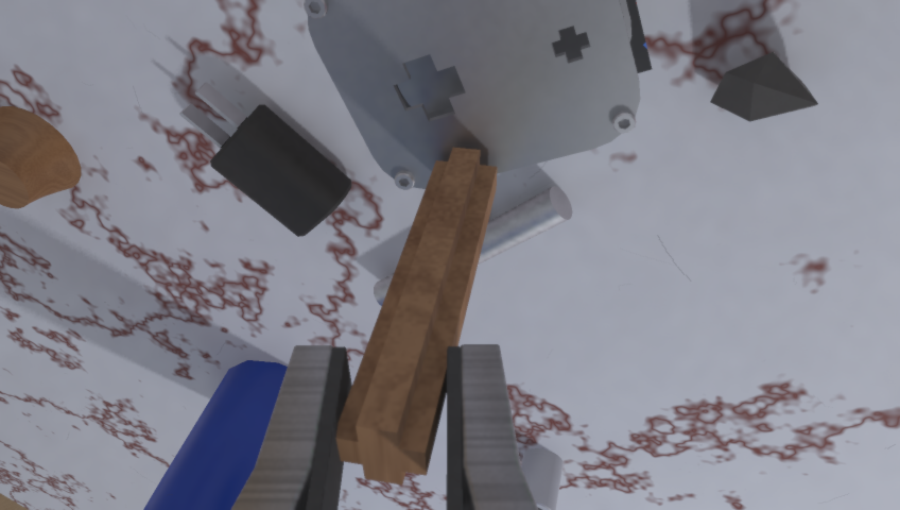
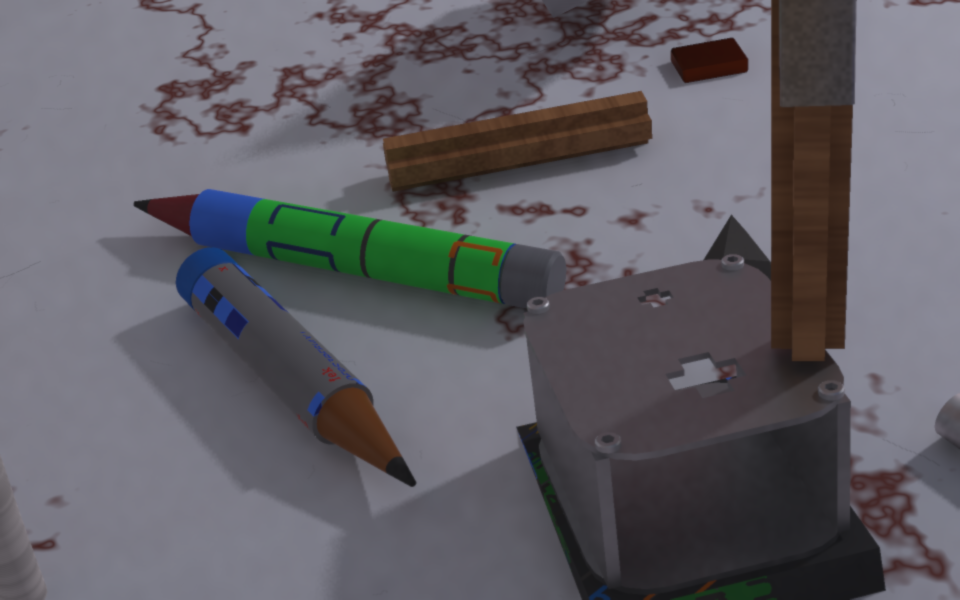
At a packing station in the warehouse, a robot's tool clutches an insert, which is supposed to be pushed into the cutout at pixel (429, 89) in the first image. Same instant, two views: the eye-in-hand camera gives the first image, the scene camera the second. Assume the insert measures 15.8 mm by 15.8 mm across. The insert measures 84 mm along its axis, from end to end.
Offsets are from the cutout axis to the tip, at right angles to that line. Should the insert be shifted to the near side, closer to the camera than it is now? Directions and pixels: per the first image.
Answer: Yes

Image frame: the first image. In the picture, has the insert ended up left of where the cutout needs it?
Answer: No

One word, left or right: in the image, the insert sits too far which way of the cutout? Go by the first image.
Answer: right

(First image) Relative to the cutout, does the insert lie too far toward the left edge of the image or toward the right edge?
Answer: It lies too far toward the right edge.

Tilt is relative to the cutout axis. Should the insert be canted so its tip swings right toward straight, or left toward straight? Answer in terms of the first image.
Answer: Left

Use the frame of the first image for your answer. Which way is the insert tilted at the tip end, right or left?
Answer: Right

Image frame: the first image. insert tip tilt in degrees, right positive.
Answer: 2

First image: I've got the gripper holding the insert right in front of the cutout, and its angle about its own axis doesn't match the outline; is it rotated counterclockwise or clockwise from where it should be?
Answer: It's rotated 22° clockwise from where it should be.

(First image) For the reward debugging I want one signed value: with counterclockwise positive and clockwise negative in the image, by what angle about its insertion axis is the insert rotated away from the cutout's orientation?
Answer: -22°

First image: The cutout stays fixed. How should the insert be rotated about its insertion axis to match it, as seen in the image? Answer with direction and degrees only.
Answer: counterclockwise 22 degrees

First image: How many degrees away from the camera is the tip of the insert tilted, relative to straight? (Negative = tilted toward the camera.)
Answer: -2°
